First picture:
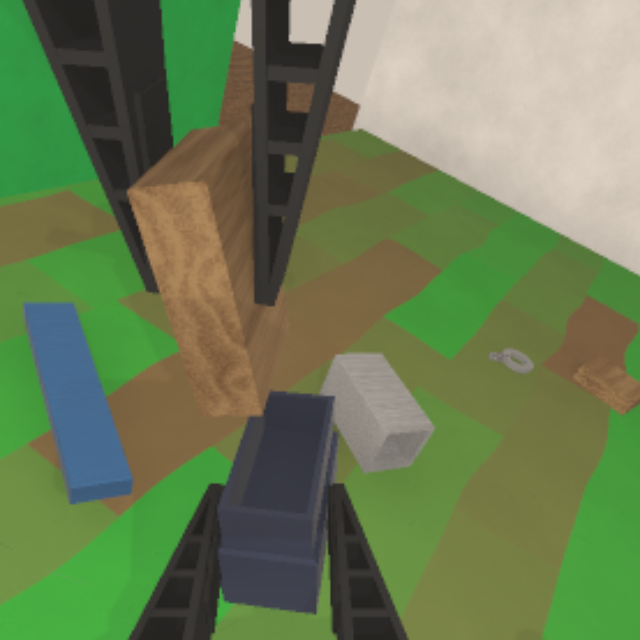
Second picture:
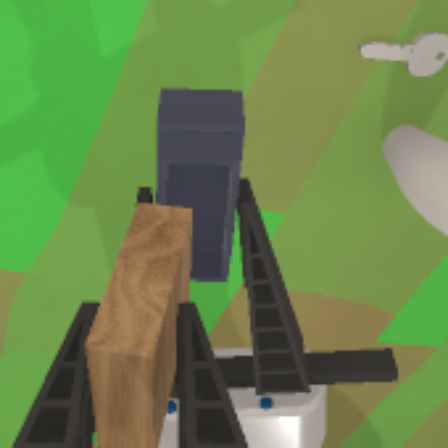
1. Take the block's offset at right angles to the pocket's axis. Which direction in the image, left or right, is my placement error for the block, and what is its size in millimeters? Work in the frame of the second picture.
Left, 7 mm
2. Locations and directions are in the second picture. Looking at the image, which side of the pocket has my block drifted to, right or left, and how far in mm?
Left, 7 mm
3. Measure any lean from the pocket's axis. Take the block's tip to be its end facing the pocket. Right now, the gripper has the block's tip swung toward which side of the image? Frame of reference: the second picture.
Right
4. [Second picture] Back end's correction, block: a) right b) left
a
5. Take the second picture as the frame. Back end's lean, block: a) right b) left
b
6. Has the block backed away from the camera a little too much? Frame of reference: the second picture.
No
